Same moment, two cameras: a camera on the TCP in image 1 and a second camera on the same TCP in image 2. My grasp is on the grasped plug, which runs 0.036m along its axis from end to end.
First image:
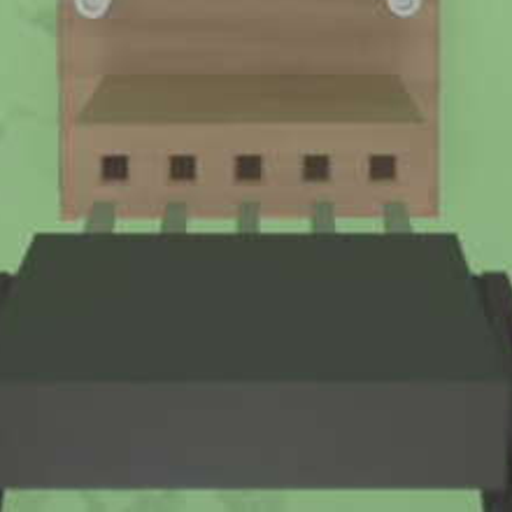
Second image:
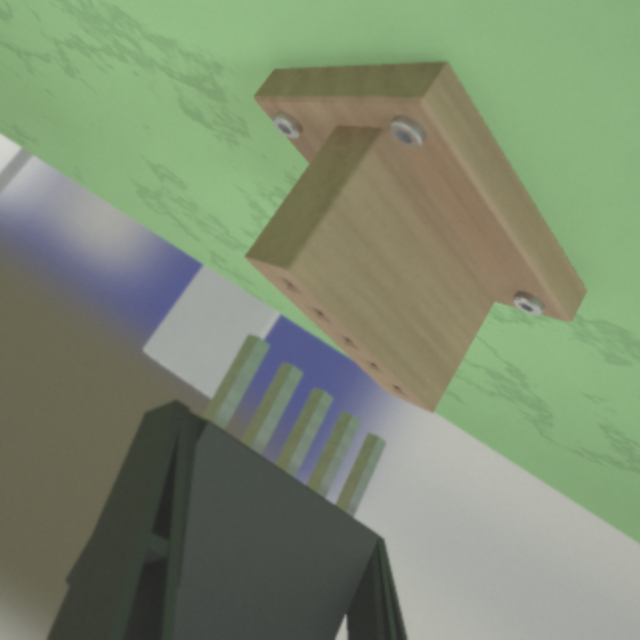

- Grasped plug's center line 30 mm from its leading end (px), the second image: [223, 595]
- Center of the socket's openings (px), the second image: [345, 340]
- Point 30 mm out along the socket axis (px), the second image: [235, 517]
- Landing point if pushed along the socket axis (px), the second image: [353, 343]
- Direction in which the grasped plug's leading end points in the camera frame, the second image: [0.46, -0.80, 0.39]
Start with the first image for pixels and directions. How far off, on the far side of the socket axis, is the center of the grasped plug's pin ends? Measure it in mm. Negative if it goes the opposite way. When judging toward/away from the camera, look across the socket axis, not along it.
+1.9
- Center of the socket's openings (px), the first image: [249, 168]
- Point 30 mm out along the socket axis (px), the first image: [245, 276]
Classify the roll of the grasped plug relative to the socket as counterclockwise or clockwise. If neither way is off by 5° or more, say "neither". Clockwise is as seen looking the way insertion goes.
neither
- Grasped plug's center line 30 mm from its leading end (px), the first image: [240, 385]
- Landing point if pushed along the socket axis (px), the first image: [250, 184]
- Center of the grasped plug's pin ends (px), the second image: [323, 392]
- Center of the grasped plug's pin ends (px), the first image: [249, 211]
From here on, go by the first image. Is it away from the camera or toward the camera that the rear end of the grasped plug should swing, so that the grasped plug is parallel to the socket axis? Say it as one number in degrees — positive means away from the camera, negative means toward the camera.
-7
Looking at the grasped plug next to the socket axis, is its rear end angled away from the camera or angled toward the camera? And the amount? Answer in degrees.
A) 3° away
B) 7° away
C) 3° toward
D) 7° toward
B
